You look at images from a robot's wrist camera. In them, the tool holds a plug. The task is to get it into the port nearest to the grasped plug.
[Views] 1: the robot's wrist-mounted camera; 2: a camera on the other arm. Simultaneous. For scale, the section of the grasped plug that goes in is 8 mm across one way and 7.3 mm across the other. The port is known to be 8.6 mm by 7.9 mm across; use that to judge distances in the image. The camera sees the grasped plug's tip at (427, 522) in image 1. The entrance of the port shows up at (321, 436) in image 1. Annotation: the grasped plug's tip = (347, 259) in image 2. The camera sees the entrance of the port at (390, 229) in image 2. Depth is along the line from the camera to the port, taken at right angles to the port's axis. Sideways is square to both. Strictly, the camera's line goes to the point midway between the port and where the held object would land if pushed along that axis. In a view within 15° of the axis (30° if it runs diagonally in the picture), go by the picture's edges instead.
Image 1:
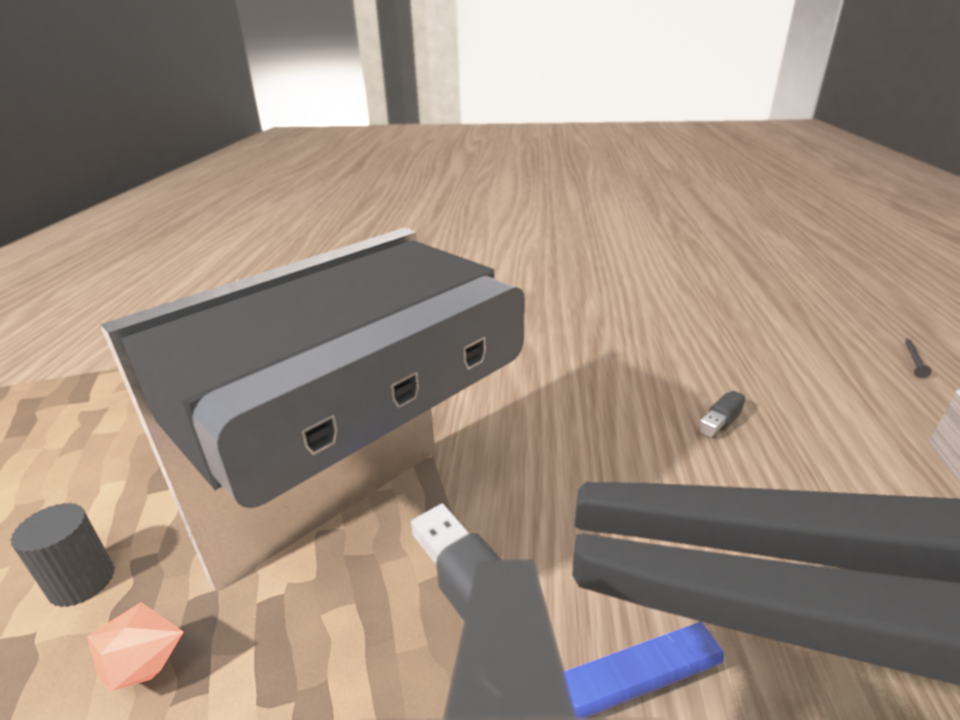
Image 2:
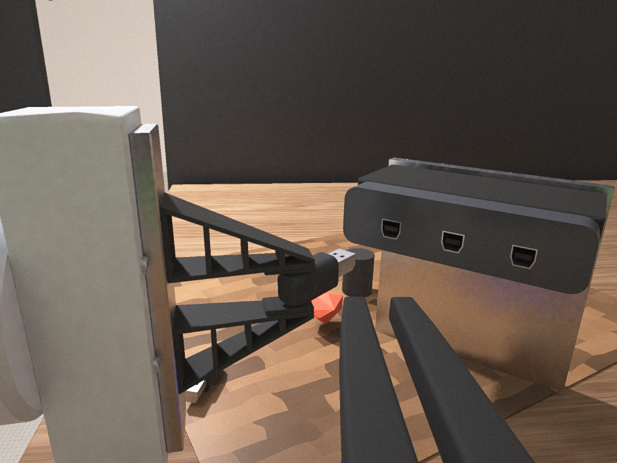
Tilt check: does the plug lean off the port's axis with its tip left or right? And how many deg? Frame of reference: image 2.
Right, 9 deg

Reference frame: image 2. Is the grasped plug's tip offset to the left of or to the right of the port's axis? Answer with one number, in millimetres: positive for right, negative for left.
0.0
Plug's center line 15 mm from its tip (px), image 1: (466, 569)
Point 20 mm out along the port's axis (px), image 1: (364, 471)
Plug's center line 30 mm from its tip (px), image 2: (295, 285)
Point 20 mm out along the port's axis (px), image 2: (372, 241)
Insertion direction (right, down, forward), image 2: [0.53, -0.27, 0.80]
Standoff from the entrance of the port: 43.8 mm
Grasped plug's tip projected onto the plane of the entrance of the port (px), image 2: (390, 229)
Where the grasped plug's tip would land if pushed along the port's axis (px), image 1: (320, 436)

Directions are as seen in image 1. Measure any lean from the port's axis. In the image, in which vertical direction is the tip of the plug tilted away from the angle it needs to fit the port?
Up
